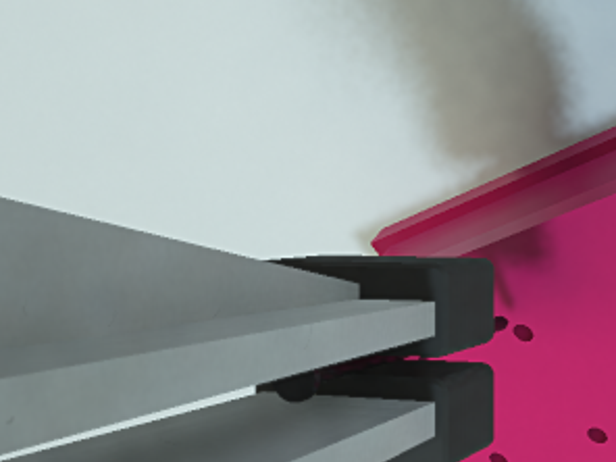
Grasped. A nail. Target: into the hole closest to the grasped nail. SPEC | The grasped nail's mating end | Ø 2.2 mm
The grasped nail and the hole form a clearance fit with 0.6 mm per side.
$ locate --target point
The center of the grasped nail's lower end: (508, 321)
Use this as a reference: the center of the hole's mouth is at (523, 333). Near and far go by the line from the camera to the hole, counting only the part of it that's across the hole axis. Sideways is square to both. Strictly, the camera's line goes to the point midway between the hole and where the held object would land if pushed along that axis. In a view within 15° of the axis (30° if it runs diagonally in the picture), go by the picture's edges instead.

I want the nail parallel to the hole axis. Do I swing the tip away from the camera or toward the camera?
Toward

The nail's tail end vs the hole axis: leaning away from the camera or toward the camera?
Toward

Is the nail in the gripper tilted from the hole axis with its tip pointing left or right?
Right

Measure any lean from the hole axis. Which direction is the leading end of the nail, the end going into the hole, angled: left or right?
right

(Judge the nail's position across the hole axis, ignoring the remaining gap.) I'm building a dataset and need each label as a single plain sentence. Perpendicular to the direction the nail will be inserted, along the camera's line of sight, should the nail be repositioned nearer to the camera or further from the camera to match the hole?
It should be repositioned further from the camera.

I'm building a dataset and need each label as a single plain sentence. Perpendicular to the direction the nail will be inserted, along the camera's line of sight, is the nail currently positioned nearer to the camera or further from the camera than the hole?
It is positioned nearer to the camera.

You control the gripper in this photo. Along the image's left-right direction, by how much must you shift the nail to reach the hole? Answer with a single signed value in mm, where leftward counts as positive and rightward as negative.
-2.9 mm

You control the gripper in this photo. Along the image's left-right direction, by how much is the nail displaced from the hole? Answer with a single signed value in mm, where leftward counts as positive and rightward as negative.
+2.9 mm
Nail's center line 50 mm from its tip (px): (354, 362)
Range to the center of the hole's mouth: 18.7 cm
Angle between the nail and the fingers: 0 degrees
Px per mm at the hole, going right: 6.6
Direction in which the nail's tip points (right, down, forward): [0.34, -0.03, 0.94]
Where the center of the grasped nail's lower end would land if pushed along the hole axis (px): (515, 310)
